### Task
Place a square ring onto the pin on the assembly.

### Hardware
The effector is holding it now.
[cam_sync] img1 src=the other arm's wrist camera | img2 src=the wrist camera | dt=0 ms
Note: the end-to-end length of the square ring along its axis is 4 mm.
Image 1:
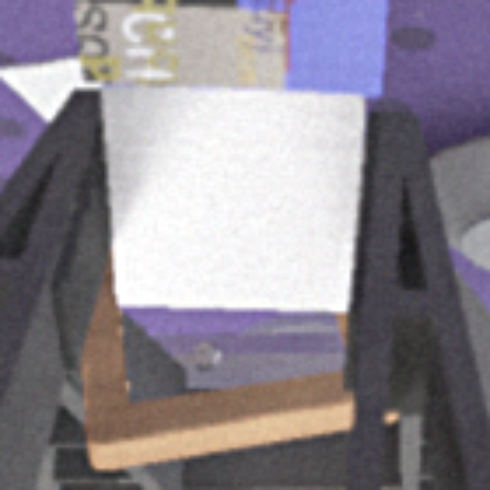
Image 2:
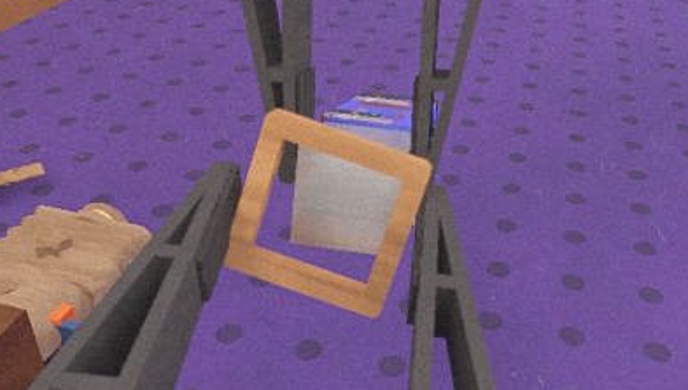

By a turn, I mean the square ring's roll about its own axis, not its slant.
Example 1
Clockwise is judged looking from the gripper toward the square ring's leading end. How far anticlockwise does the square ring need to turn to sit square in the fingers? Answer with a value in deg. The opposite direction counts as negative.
+13
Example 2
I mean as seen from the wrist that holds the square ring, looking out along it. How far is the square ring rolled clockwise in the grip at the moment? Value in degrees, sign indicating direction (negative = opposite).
+13
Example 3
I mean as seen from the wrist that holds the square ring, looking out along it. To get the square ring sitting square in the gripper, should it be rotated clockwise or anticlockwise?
anticlockwise
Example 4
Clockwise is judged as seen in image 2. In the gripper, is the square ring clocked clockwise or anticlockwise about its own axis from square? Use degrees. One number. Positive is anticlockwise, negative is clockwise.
-13
